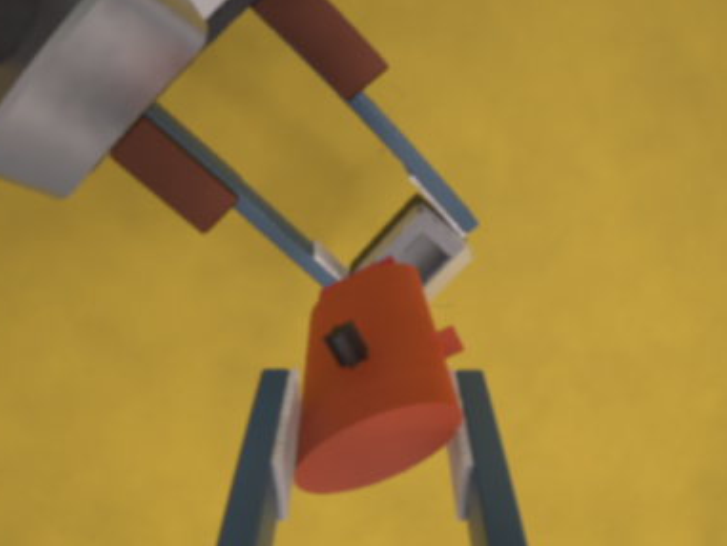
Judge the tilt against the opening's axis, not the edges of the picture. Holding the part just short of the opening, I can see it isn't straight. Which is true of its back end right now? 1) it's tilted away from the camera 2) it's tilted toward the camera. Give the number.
2
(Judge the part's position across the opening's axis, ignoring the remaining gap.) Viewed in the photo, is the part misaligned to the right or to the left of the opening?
Left
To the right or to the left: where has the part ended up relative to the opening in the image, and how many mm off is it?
To the left, 13.7 mm
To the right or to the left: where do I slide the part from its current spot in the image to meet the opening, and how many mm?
To the right, 13.7 mm
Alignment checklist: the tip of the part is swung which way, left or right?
left
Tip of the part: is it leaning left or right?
Left.
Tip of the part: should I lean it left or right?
Right.
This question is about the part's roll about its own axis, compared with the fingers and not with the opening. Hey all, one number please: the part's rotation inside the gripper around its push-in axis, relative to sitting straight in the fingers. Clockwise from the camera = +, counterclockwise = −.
-27°
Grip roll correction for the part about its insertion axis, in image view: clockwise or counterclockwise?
clockwise
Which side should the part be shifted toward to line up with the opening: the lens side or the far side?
the far side
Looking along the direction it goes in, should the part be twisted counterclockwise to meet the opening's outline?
Yes.
